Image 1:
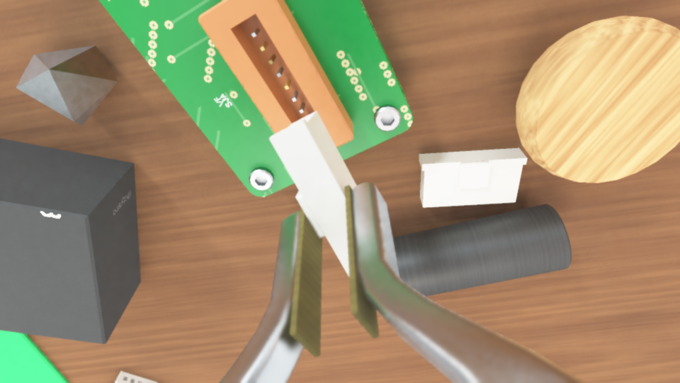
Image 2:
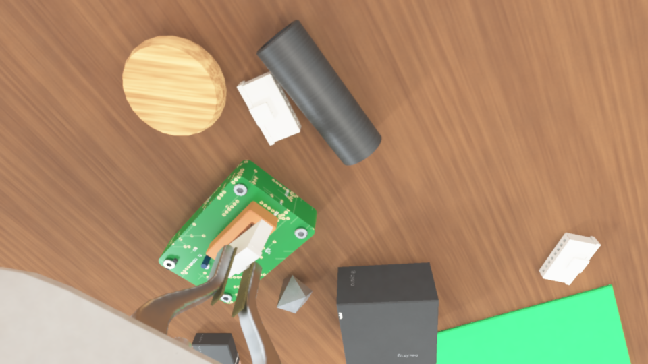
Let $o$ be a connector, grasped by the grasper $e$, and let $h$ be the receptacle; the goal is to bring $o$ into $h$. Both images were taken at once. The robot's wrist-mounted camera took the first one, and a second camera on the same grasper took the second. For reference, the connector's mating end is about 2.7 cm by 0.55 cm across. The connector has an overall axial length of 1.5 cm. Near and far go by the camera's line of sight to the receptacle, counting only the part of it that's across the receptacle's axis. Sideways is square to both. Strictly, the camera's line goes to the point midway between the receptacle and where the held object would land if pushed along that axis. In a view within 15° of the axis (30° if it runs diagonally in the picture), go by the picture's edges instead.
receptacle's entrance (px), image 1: [281, 83]
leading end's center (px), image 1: [337, 179]
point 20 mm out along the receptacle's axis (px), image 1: [266, 123]
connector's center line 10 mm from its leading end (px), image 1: [333, 197]
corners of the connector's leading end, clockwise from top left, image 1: [291, 123], [316, 110], [380, 230], [356, 240]
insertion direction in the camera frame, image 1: [0.00, -0.54, 0.84]
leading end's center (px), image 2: [249, 236]
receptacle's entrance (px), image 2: [239, 241]
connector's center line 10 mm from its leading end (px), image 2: [239, 255]
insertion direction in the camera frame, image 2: [0.06, -0.52, 0.85]
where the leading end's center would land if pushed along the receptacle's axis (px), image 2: [256, 215]
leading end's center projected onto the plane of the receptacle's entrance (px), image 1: [338, 146]

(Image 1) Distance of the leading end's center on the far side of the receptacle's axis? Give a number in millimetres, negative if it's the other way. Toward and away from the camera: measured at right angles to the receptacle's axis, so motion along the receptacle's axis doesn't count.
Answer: 12.0

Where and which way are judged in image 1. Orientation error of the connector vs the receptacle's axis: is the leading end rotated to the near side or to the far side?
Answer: far side

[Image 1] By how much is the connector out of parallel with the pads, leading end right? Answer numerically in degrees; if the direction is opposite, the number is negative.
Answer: -3

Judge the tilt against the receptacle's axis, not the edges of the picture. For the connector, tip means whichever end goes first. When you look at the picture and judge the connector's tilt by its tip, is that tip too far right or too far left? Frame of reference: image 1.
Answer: The tip is too far right.

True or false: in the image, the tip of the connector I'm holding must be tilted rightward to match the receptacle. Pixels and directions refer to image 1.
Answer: False
